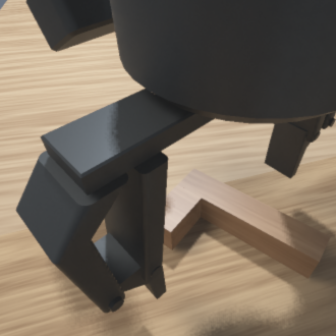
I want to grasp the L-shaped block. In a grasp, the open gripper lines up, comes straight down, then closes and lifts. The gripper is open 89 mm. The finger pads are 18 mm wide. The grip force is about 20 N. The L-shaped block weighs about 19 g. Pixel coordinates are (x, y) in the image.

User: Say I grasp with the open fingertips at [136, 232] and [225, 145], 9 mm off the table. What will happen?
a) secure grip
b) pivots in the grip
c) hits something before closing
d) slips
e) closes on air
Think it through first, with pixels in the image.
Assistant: Way in: clear.
The fingers overlap it by 9 mm from their tips.
Width at the pads: 43 mm
Once gripped, the pads press on it about 5° from head-on.
Weight: about 19 g
Center of mass: [228, 218], 31 mm horizontally from the middle of where it's gripped
The pads can hold that.
Answer: a
